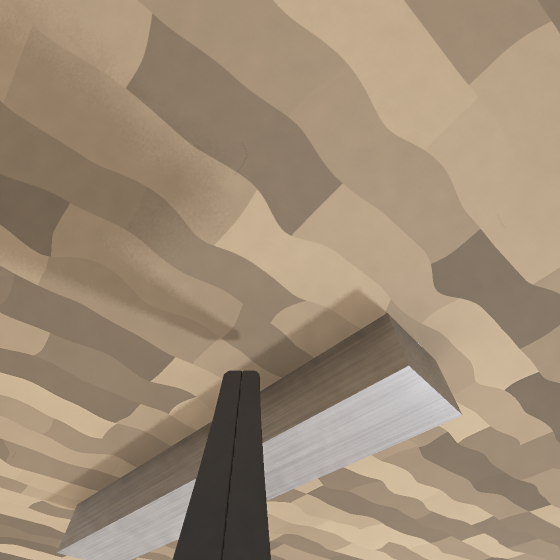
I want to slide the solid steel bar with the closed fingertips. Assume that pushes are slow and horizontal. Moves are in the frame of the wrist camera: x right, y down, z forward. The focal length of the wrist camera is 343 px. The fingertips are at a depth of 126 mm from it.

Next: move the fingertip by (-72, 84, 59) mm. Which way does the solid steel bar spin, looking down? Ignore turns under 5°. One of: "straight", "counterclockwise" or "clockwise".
straight

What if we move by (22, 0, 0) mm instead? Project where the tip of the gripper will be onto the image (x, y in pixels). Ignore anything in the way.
(303, 374)
